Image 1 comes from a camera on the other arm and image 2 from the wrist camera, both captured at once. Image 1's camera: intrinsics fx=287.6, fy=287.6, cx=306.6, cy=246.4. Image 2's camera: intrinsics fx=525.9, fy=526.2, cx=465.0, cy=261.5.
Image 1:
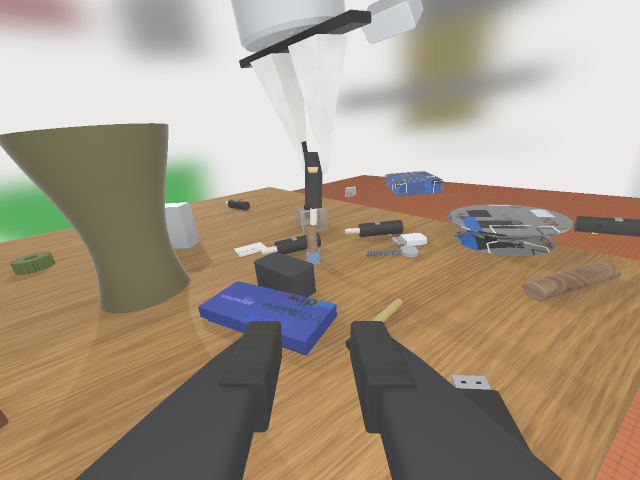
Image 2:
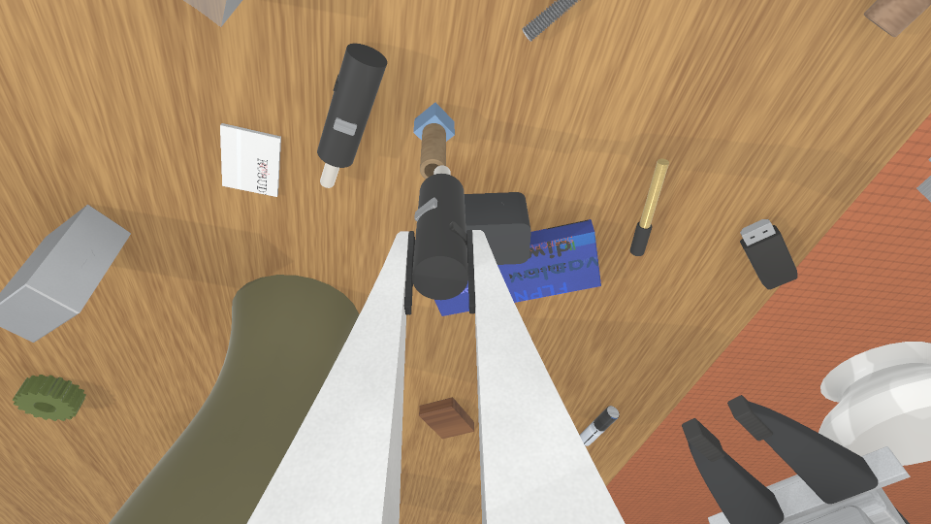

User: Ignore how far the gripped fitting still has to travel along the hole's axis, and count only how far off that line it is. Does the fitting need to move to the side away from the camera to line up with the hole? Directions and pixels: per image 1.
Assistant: Yes
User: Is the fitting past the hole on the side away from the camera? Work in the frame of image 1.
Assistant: No
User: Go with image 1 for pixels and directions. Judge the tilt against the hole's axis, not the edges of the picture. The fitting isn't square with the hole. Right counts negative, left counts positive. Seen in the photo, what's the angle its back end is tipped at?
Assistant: -6°
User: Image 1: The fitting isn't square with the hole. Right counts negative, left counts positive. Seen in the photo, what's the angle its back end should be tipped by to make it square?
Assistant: 6°
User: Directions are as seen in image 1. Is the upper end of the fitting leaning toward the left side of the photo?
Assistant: No
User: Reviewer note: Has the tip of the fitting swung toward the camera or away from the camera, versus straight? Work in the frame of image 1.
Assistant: The tip has swung 5° toward the camera.
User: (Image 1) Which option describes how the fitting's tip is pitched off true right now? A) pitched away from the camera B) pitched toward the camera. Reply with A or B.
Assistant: B
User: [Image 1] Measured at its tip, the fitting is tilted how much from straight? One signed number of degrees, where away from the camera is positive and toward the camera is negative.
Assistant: -5°
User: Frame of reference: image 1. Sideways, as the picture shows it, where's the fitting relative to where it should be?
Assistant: Too far right
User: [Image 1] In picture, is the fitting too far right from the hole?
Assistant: Yes
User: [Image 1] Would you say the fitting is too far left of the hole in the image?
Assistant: No
